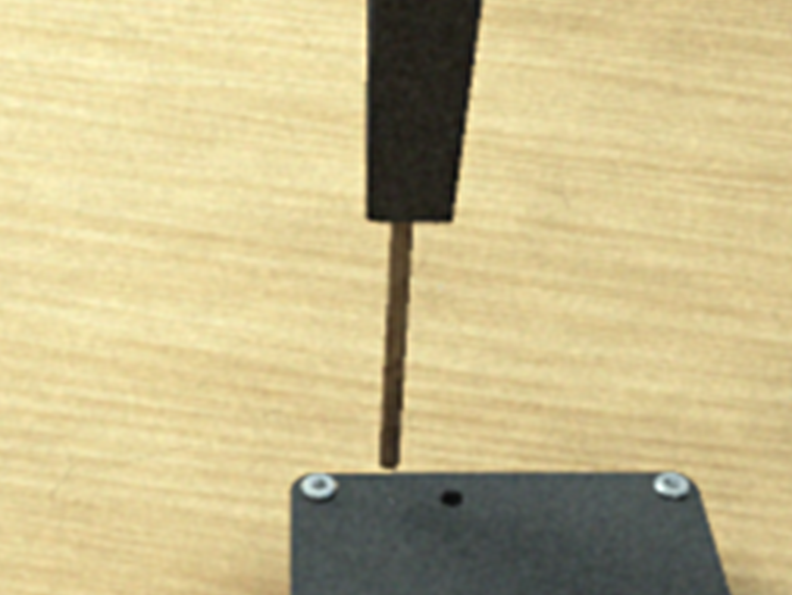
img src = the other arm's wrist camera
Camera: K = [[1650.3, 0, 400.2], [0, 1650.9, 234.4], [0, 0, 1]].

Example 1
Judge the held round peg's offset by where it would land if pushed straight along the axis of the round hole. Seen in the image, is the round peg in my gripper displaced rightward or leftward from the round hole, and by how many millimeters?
Leftward, 12.1 mm
